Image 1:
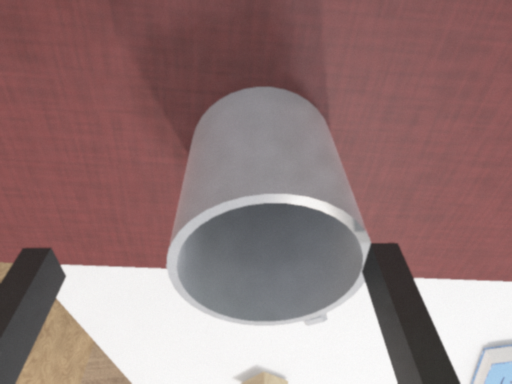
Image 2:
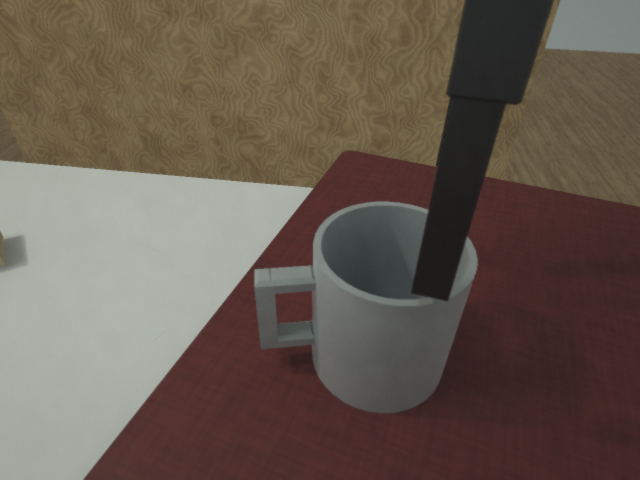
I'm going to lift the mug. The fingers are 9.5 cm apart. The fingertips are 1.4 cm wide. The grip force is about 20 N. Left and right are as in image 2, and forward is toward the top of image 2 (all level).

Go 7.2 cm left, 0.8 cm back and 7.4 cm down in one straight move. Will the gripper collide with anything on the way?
Yes.
